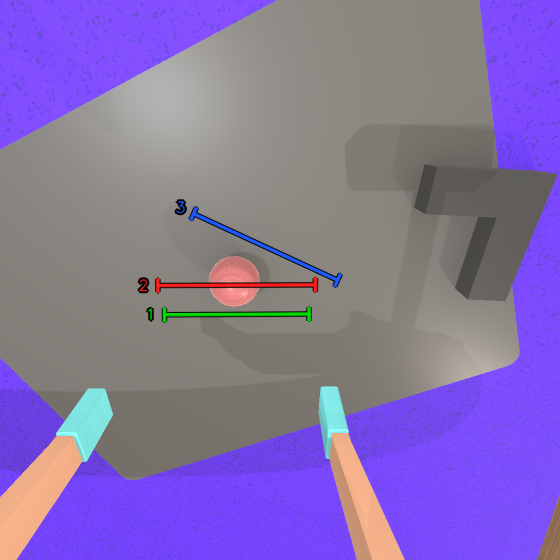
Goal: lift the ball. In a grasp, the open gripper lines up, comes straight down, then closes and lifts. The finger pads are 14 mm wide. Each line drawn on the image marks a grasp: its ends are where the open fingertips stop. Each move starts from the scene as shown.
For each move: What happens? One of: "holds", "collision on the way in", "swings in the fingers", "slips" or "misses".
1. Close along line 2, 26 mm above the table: slips
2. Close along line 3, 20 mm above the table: misses
